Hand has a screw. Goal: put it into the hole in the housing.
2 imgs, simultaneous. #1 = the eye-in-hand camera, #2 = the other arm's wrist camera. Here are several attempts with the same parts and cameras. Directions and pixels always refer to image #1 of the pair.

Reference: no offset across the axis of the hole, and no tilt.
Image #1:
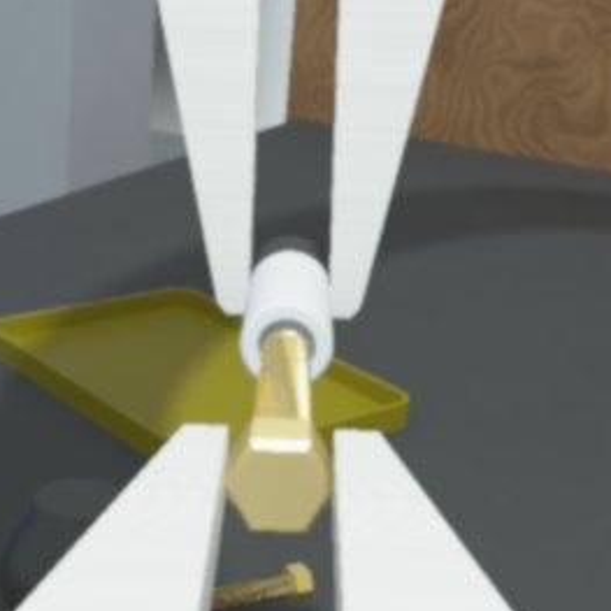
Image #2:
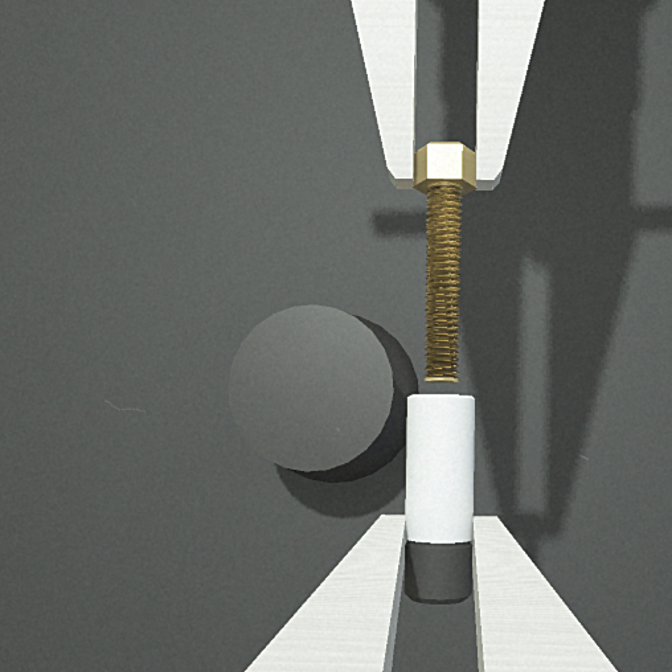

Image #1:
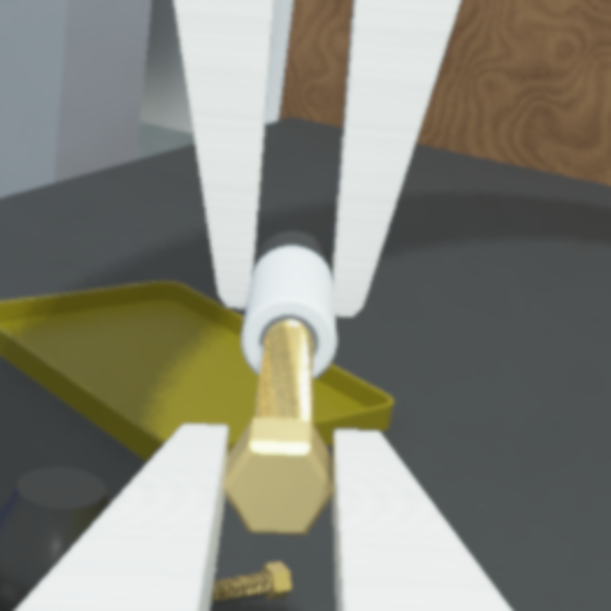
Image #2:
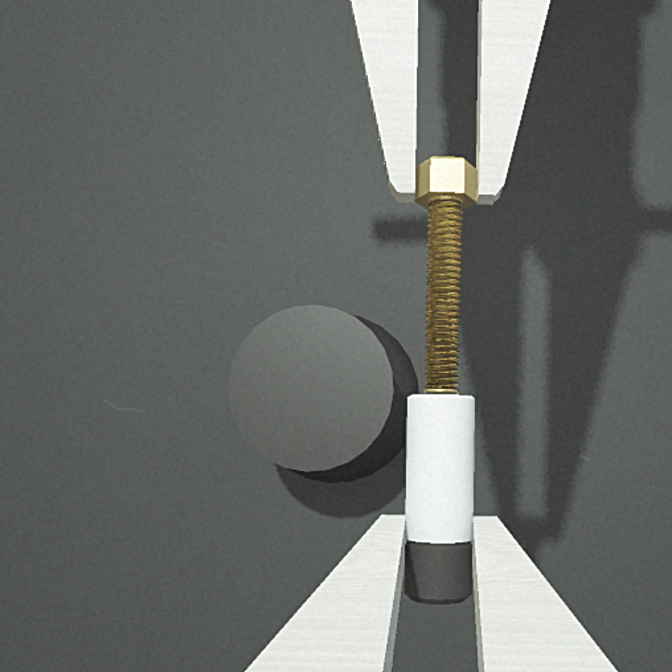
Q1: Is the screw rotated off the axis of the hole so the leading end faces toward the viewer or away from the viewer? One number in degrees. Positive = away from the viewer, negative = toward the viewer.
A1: -2.3

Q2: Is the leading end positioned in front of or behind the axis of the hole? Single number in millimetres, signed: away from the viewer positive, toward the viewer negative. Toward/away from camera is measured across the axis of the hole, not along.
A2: -0.1
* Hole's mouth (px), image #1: (288, 342)

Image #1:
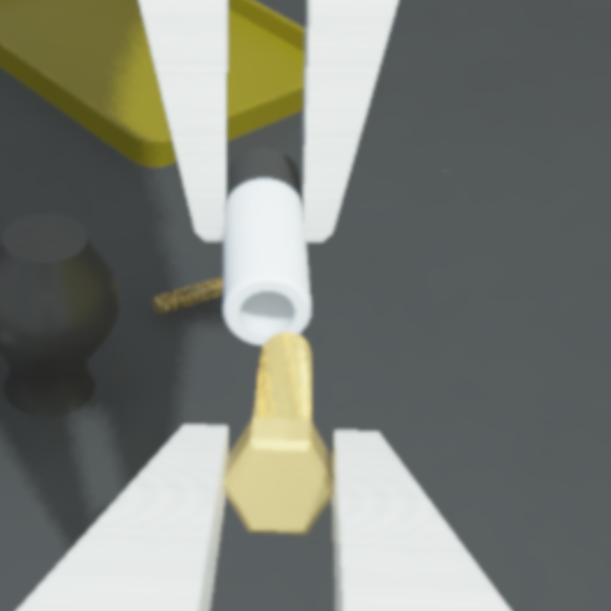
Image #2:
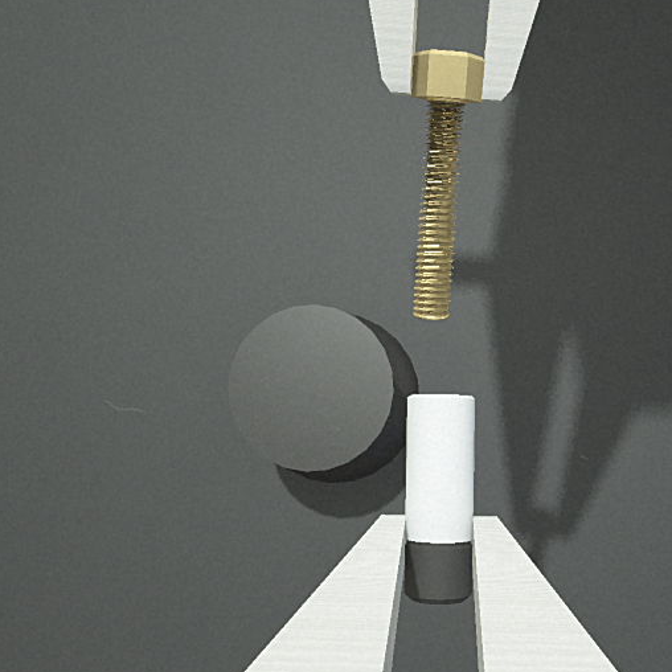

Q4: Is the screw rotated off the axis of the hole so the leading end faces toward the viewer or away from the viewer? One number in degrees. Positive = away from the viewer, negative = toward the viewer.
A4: 19.8

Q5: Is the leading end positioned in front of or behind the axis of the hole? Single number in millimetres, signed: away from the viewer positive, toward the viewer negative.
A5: -3.4
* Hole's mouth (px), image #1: (267, 313)
